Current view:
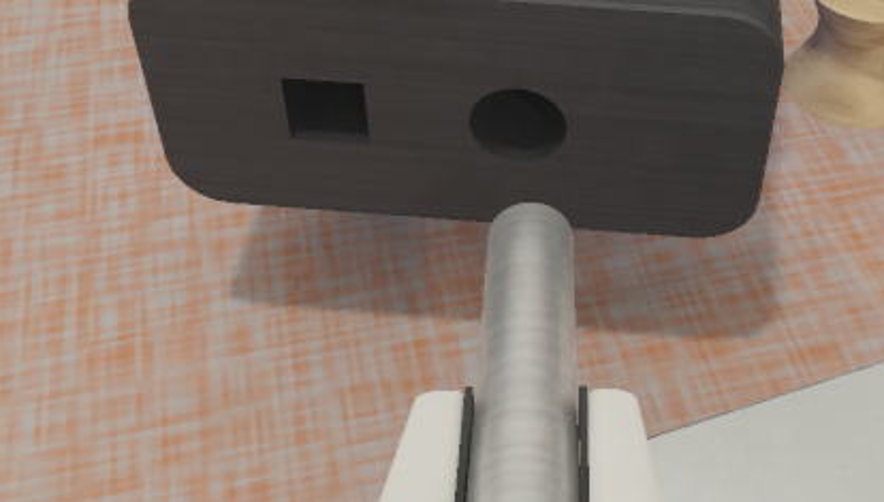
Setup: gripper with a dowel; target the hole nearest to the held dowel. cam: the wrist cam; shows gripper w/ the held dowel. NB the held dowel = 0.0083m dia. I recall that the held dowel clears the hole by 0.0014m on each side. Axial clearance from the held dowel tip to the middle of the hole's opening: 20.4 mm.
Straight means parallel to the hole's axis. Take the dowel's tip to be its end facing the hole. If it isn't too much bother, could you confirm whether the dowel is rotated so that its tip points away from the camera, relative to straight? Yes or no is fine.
Yes
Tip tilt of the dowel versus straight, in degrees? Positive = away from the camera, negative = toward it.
+15°
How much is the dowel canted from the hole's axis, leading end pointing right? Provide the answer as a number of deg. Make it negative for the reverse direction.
-3
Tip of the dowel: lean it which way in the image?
Right
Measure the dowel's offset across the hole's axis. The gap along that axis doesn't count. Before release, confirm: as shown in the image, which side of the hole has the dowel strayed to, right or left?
Right
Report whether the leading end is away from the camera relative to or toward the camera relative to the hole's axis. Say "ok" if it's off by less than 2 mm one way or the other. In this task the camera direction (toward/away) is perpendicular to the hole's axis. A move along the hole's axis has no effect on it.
Toward
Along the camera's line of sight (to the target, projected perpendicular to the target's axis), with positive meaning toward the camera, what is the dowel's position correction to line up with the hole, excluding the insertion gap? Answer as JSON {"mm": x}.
{"mm": -4.3}
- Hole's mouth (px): [517, 126]
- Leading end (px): [530, 238]
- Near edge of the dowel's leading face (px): [535, 202]
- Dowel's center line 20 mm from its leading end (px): [527, 368]
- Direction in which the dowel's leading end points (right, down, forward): [-0.03, -0.47, 0.88]
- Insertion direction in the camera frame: [0.06, -0.67, 0.74]
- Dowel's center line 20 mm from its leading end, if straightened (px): [506, 410]
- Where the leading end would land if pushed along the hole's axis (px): [549, 102]
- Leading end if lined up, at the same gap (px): [495, 262]
